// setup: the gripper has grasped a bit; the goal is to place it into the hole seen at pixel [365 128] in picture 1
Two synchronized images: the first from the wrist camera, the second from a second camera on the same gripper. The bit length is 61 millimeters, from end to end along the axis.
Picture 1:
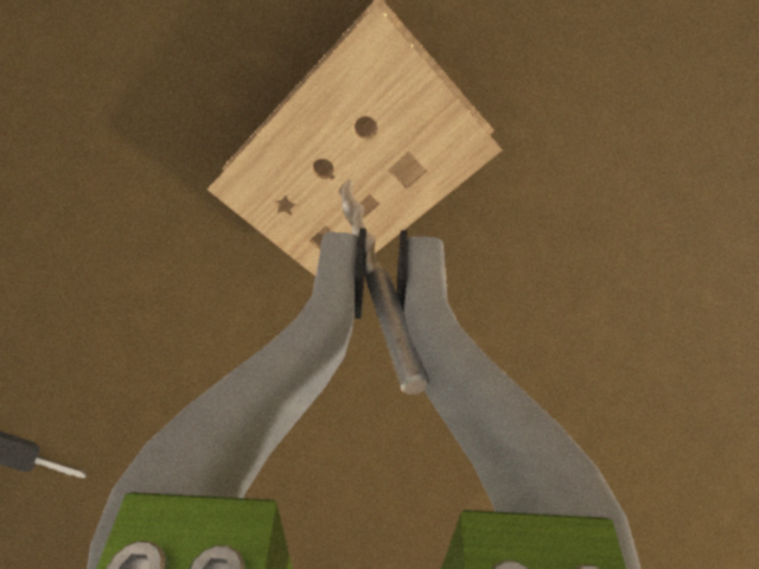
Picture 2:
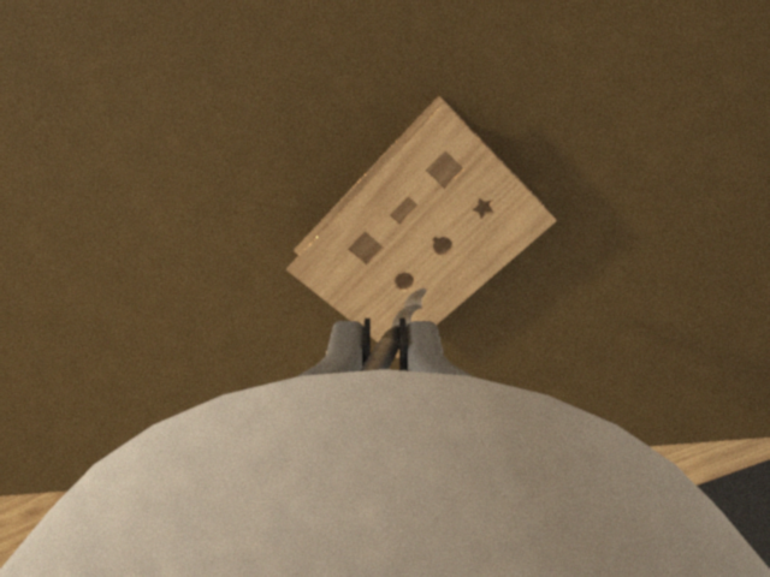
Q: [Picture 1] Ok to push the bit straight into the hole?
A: Not yet. Swing the bit's tail end 16.5 degrees left and 4.1 degrees to the near side, pivoting on its leading end. Shift the bit 0.0024 m right and 0.0075 m to the near side. Then guide it straight in.
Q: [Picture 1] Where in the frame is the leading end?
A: [345, 186]
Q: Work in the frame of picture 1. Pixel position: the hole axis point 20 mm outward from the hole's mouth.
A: [360, 156]
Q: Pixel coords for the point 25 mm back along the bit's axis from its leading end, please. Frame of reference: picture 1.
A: [367, 250]
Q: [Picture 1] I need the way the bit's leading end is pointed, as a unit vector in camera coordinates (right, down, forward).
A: [-0.23, -0.67, 0.71]
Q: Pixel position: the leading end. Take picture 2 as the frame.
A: [420, 294]
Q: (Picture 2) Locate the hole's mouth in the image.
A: [404, 281]
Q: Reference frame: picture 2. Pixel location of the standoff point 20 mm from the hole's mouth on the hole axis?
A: [406, 312]
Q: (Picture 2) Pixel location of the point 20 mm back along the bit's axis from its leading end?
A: [402, 322]
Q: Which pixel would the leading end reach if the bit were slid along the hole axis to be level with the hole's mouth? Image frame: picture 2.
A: [416, 261]
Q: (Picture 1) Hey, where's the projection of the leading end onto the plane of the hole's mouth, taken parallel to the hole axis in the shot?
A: [352, 152]
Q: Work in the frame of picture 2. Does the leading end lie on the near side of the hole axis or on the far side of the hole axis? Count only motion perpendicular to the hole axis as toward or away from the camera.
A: near side
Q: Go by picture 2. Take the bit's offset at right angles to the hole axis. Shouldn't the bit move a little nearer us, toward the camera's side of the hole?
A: No
